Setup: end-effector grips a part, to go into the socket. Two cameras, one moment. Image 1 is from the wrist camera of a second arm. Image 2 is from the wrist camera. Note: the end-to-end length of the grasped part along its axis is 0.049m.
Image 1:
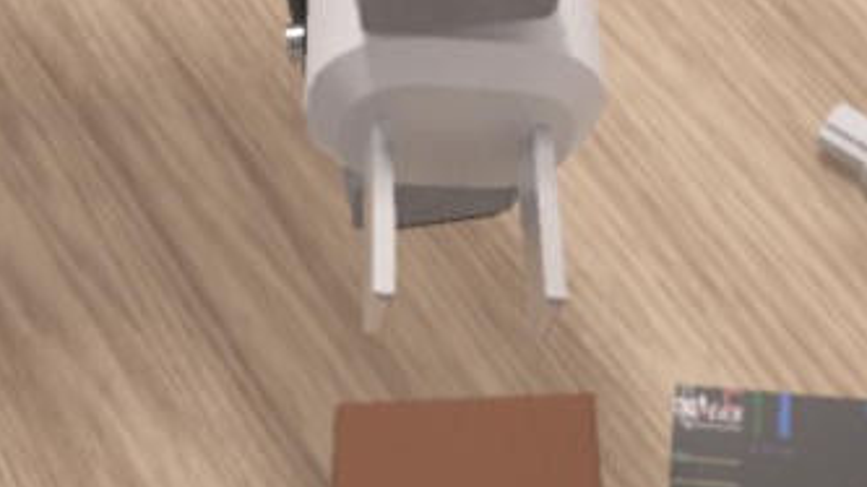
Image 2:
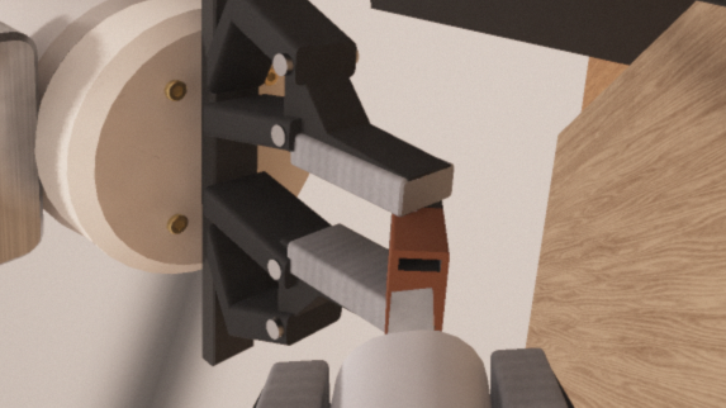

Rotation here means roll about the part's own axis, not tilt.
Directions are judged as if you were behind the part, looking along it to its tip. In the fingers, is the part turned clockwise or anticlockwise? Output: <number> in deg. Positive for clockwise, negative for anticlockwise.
-5
